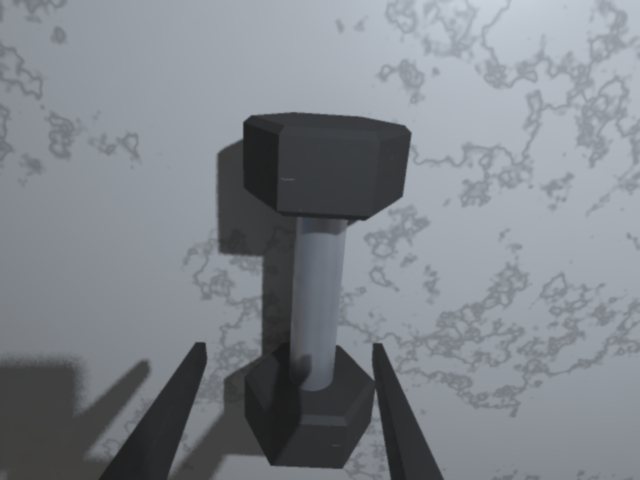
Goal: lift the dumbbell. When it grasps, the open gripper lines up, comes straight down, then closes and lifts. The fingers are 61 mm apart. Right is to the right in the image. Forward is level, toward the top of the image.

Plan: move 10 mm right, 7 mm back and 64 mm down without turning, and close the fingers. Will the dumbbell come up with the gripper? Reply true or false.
true

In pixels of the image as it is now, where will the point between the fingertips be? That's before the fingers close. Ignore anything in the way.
(316, 286)

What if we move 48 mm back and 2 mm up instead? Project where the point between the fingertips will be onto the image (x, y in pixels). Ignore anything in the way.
(292, 451)

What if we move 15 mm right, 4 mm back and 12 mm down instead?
(328, 341)
